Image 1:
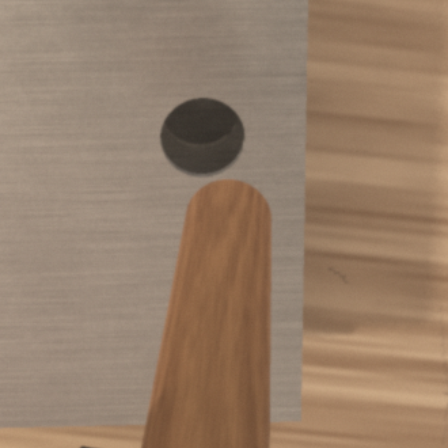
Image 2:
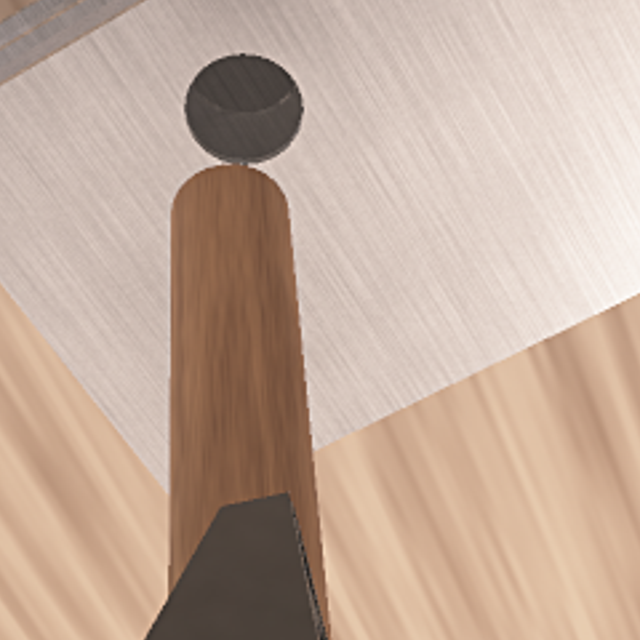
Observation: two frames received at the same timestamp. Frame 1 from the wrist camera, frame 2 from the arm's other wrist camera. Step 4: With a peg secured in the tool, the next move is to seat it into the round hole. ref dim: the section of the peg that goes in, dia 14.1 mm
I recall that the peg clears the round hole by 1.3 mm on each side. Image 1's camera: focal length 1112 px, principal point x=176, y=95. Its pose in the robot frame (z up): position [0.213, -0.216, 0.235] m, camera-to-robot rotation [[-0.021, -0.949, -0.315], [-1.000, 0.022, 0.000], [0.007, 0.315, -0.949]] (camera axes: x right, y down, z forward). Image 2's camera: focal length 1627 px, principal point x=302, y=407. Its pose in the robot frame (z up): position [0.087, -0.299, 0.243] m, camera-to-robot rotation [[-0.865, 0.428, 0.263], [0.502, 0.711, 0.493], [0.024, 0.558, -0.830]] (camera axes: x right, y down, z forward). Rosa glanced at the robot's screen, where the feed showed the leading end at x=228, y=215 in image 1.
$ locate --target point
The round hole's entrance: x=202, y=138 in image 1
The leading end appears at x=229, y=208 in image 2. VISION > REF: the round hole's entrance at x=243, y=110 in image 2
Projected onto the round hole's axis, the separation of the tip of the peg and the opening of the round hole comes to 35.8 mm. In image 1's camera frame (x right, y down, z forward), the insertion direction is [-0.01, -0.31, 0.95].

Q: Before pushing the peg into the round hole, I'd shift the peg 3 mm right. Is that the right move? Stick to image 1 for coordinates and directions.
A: No. That move goes the wrong way. Tilt the peg's back end 5° right, pivoting on its leading end. Shift the peg 3 mm left. Then guide it straight in.
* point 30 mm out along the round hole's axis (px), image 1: x=207, y=200
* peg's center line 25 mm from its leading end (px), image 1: x=221, y=286
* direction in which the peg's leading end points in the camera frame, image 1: [0.09, -0.30, 0.95]
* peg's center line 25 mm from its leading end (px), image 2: x=235, y=331
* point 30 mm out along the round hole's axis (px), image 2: x=242, y=208
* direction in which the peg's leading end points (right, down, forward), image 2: [-0.06, -0.63, 0.78]
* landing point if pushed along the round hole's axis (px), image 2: x=233, y=90
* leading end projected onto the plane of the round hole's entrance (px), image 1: x=219, y=138
